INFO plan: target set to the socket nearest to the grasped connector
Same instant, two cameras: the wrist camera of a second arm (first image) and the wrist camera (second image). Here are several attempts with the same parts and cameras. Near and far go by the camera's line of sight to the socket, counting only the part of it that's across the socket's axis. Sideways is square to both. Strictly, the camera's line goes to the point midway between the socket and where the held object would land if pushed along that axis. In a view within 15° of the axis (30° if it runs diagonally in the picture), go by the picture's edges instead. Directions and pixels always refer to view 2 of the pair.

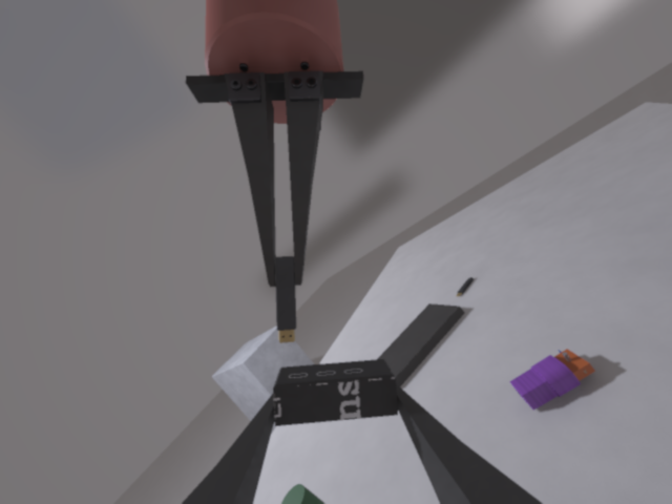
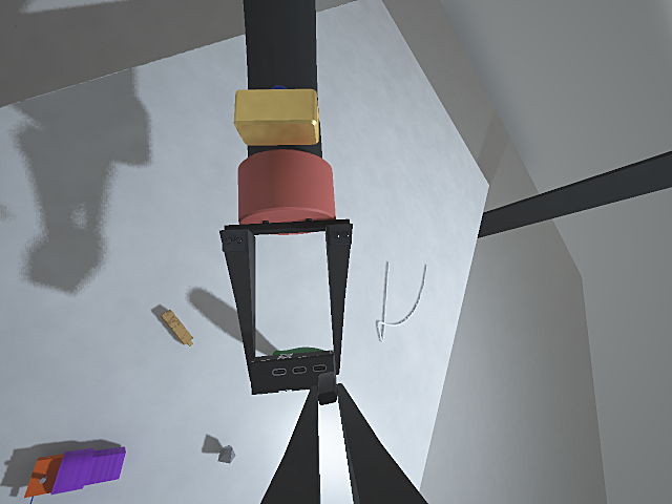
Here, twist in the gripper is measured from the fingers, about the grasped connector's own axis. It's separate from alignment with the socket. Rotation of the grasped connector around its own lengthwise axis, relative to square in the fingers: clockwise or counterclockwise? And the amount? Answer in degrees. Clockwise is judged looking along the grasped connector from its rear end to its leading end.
Counterclockwise, 7°
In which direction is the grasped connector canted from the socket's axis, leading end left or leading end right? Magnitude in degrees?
Right, 2°
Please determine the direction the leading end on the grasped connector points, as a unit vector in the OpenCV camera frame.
[-0.04, 0.18, 0.98]

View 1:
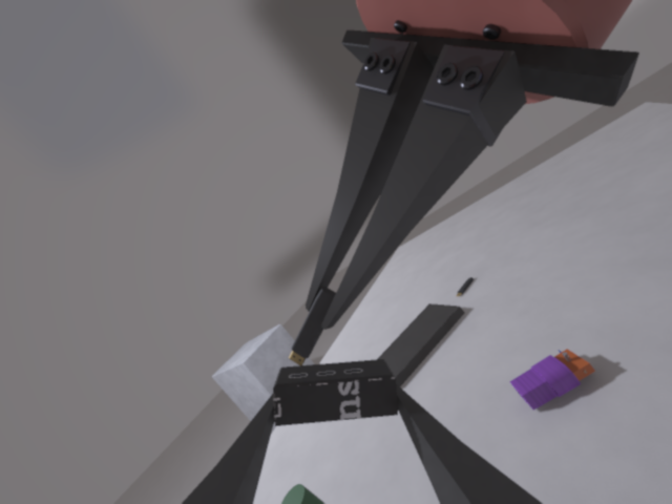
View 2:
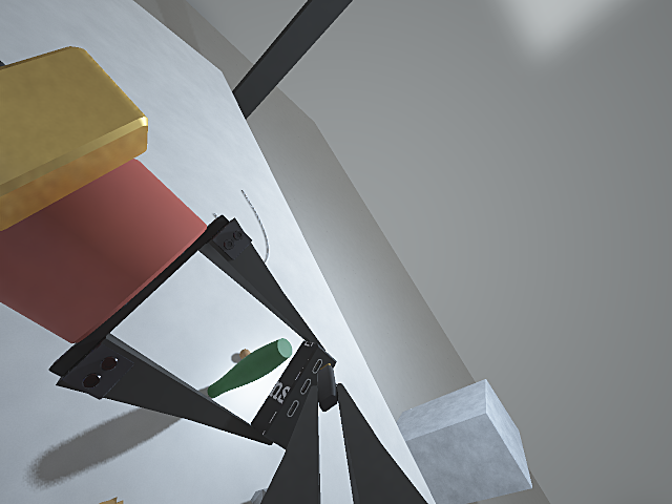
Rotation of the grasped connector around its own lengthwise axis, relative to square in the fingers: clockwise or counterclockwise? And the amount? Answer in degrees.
Counterclockwise, 29°
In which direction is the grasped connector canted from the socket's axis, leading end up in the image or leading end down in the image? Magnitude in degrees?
Up, 20°
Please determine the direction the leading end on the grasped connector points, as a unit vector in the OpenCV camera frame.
[-0.08, 0.02, 1.00]
